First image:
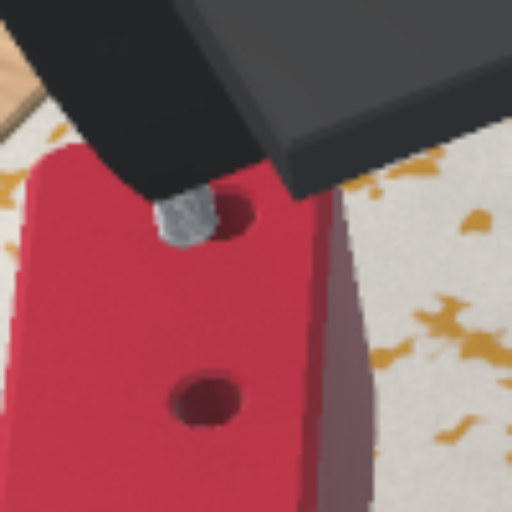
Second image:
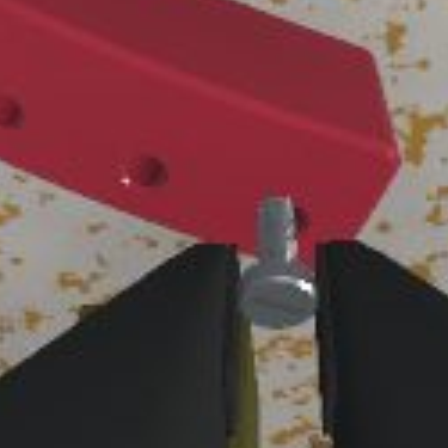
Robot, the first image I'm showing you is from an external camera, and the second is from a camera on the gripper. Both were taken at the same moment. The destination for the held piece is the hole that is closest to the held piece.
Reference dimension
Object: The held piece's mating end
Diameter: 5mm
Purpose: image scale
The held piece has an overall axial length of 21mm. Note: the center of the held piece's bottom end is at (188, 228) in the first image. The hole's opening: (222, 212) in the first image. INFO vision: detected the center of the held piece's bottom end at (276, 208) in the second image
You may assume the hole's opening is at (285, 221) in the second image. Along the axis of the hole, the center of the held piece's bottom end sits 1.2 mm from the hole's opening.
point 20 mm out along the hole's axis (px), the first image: (190, 43)
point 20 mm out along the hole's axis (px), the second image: (288, 313)
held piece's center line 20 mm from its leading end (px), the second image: (277, 301)
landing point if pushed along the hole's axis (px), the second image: (276, 204)
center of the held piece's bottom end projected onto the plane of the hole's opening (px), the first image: (189, 237)

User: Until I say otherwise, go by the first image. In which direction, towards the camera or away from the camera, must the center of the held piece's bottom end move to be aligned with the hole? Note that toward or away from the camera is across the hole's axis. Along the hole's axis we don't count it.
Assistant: away

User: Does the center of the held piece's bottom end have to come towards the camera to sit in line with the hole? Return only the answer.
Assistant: no

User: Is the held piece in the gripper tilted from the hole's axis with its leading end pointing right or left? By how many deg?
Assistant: Unclear from this view: somewhere between 24 degrees left and 5 degrees right. A closer look or another angle would help.

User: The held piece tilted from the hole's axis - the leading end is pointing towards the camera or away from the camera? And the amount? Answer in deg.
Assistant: Hard to tell from this view: somewhere between 22 degrees towards and 7 degrees away. A closer look or another angle would help.
